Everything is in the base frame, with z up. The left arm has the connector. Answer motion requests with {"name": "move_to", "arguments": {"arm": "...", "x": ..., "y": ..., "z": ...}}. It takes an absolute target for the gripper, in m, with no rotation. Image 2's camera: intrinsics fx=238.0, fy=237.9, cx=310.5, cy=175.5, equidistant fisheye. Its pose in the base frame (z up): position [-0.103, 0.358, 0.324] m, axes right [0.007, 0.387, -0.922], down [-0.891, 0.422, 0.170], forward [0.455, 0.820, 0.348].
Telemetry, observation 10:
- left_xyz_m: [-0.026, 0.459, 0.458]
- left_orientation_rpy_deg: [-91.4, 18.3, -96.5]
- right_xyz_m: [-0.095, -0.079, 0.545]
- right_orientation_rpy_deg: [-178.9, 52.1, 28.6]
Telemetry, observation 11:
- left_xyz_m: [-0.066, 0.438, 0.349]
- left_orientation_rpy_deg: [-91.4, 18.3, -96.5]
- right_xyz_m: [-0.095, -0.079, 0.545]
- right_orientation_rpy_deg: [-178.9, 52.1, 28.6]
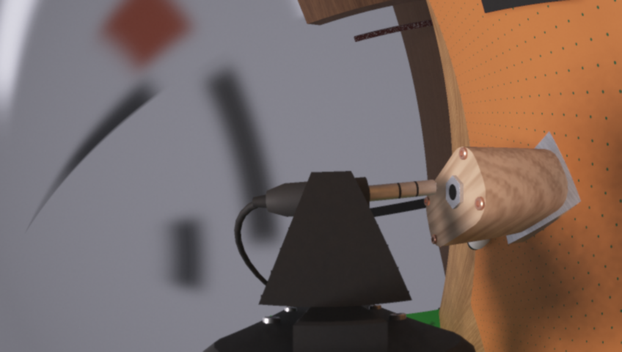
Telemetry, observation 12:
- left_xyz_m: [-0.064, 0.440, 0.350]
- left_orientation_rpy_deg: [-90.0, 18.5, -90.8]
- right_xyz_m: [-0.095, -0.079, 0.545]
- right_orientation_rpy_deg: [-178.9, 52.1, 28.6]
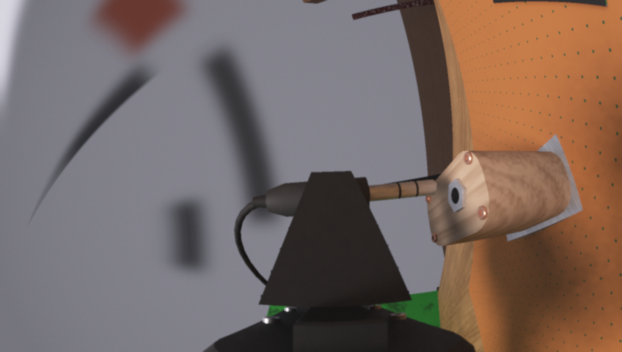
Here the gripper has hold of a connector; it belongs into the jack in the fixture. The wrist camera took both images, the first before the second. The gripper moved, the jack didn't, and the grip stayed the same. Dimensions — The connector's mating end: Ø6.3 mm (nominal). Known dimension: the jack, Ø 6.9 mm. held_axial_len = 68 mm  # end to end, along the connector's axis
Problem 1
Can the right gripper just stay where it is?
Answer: {"name": "move_to", "arguments": {"arm": "right", "x": -0.095, "y": -0.079, "z": 0.545}}
